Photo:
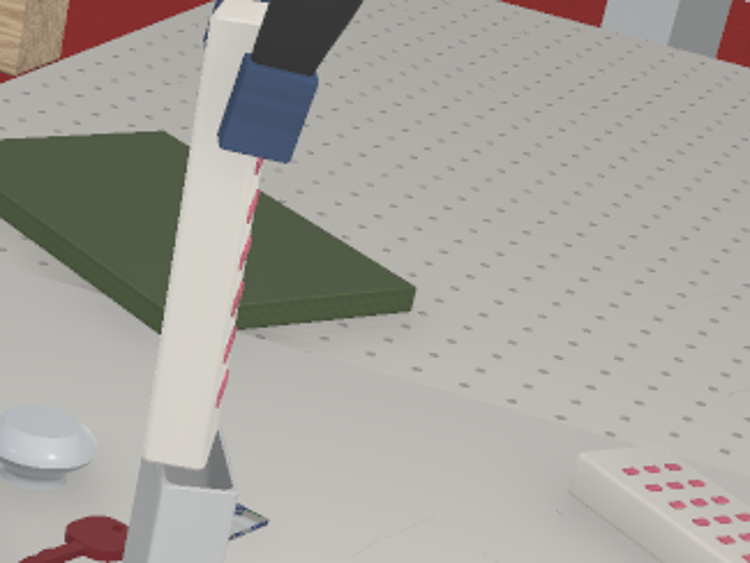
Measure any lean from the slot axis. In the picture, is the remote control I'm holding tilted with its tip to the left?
No

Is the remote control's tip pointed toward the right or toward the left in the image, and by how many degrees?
Toward the right, 2°

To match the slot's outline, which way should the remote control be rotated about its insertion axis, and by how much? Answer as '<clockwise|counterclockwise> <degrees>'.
counterclockwise 13

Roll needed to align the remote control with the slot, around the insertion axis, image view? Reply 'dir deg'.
ccw 13

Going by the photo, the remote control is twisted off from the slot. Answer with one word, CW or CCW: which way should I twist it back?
CCW

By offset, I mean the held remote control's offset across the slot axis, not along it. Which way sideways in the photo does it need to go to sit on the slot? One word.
right

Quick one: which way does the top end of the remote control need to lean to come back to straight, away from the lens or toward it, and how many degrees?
Toward the lens, 6°

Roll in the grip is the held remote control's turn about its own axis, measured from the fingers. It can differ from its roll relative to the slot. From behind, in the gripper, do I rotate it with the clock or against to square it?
against

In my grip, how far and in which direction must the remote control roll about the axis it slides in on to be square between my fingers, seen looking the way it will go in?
13° counterclockwise
